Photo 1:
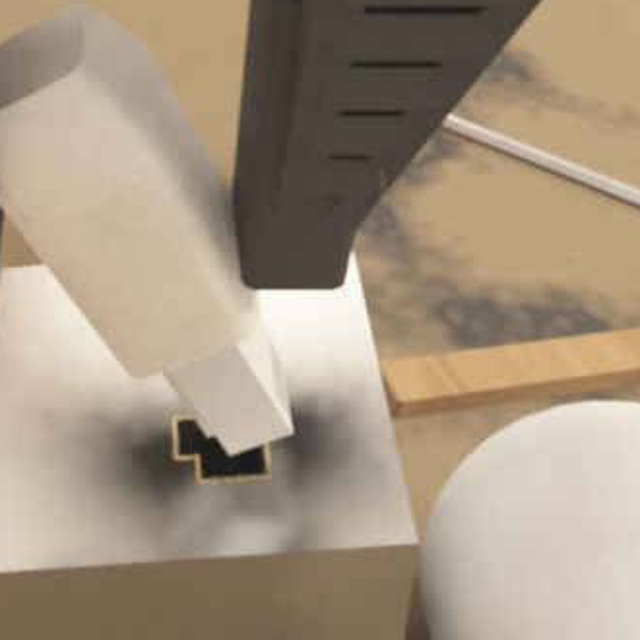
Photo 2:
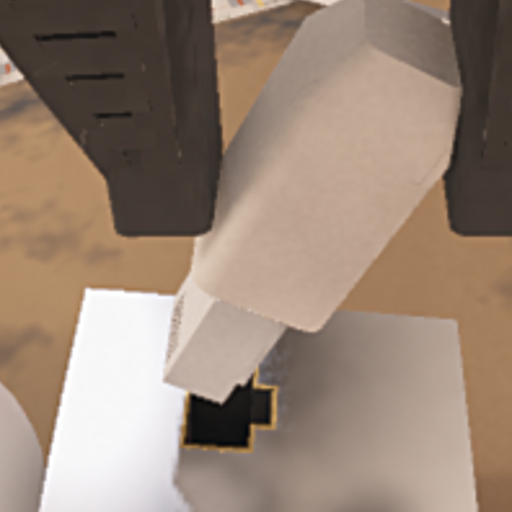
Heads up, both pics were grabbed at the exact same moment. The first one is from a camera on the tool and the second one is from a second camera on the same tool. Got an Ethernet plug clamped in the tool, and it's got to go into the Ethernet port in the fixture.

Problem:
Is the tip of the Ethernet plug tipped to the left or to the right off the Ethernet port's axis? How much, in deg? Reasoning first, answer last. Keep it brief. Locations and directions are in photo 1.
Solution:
Tip at [256, 402]
30 mm back along its center line: [113, 182]
If it were straight, that would be at [248, 146]
The difference has a component of 137.4 px to the left
At about 12.31 px/mm, that's 137.4 / 12.31 = 11.2 mm
Its back end leans asin(11.2 / 30) = 22° that way, so its tip points to the right
=> right, 22 degrees
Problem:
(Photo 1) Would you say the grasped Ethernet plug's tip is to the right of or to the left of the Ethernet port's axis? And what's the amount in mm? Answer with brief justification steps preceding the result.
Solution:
Tip at [256, 402], Ethernet port at [230, 434]
Gap along the axis ≈ 6.2 mm
Pushed straight in, it lands at [258, 443]
Its miss has a component of 27.8 px to the right
Scale that way ≈ 9.52 px/mm
Offset = 27.8 / 9.52 = 2.9 mm
=> right, 2.9 mm
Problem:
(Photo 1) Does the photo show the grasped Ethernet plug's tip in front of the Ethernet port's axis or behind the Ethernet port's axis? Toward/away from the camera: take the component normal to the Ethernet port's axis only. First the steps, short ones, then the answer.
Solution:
Photo 1: tip at [256, 402], Ethernet port at [230, 434]
Photo 2: tip at [196, 351], Ethernet port at [220, 403]
Let g be the gap along the axis, d the offset away from photo 1's camera, and s the offset to the right in photo 1
s ≈ 2.9 mm
In photo 1 it looks 3.0 mm out along the axis: 0.66 g + 0.75 d - 0.01 s = 3.0
In photo 2 it looks 5.2 mm out along the axis: 0.64 g - 0.77 d + 0.05 s = 5.2
Solving: g = 6.2 mm, d = -1.4 mm
=> in front
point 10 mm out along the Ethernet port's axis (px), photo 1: [225, 367]
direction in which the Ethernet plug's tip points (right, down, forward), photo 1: [0.48, 0.58, 0.66]
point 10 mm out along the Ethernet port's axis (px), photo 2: [224, 339]
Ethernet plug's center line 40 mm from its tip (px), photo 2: [396, 57]
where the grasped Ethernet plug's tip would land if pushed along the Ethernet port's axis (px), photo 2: [194, 390]
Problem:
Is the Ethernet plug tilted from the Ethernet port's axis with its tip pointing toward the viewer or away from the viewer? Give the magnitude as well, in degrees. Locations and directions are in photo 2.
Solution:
away, 1 degree
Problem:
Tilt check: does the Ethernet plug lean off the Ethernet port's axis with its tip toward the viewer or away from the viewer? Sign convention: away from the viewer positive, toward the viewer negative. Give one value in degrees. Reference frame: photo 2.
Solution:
1
